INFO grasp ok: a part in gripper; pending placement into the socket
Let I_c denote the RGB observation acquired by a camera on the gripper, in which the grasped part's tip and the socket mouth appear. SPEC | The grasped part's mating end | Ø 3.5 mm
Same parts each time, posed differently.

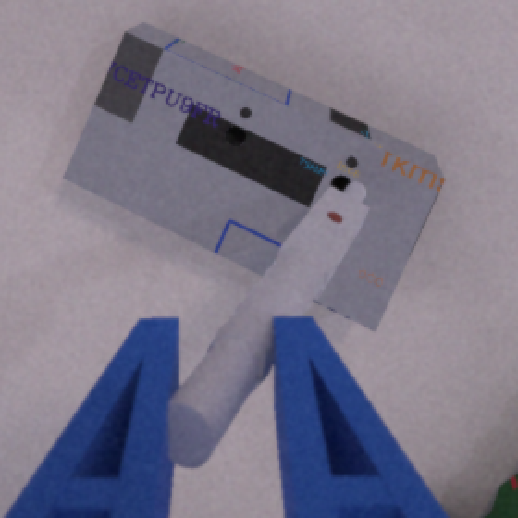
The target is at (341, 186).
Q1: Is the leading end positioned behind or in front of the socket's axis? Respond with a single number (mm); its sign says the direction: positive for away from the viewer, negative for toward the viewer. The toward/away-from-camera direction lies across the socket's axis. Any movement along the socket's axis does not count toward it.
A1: 0
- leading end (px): (356, 191)
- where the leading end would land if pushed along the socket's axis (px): (355, 185)

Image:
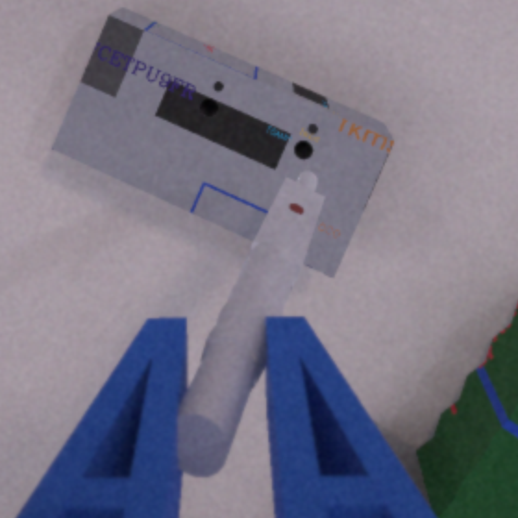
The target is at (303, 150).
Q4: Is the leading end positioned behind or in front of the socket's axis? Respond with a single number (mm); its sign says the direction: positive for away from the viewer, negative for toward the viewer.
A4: 0
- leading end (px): (307, 180)
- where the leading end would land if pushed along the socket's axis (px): (304, 150)

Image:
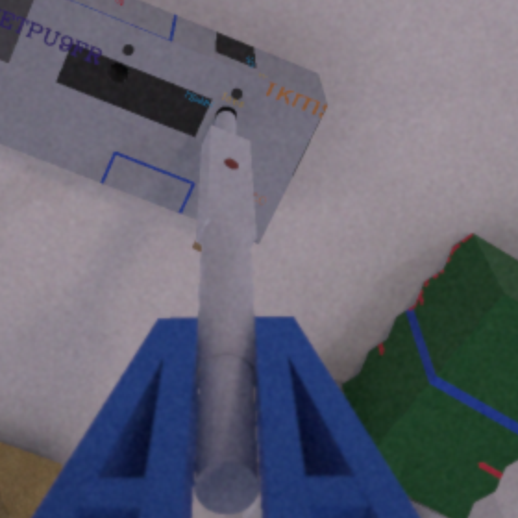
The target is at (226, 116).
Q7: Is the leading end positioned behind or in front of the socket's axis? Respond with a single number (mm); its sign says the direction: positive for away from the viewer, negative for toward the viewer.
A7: 0
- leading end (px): (225, 119)
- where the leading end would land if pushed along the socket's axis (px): (225, 116)

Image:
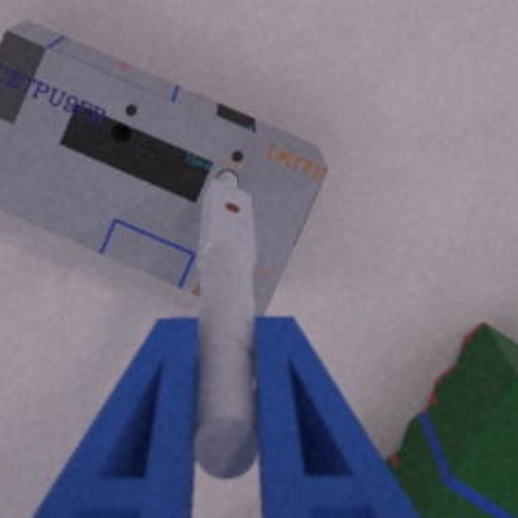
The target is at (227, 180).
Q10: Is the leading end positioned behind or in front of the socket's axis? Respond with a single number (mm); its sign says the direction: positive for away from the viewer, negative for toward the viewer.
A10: 0
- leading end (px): (227, 180)
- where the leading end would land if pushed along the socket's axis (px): (227, 180)

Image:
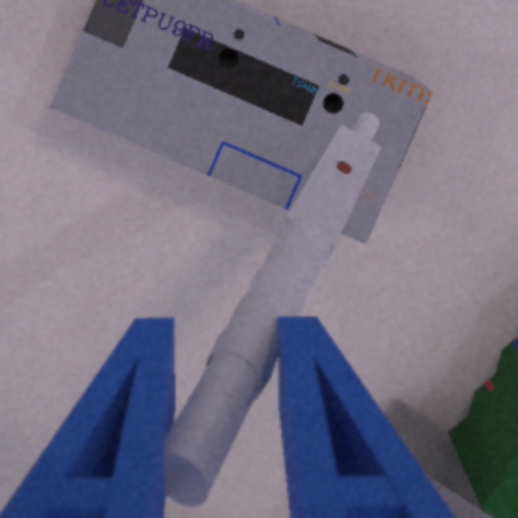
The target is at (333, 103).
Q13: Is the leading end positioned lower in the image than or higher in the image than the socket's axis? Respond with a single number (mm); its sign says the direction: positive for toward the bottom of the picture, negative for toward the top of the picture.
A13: 1
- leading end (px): (369, 121)
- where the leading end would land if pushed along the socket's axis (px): (360, 109)

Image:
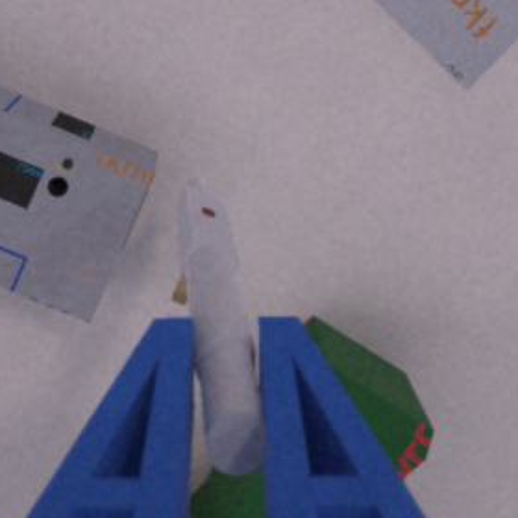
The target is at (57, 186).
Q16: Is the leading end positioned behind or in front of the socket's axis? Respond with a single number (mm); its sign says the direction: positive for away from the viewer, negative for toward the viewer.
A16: -8
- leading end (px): (196, 186)
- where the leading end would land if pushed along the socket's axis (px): (196, 173)
